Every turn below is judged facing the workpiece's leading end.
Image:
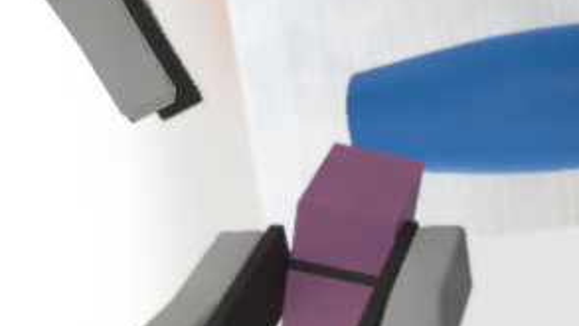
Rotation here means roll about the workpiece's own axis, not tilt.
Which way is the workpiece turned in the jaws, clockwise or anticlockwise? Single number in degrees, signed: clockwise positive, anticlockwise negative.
-17

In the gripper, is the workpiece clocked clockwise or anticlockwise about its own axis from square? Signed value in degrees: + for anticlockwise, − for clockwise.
17
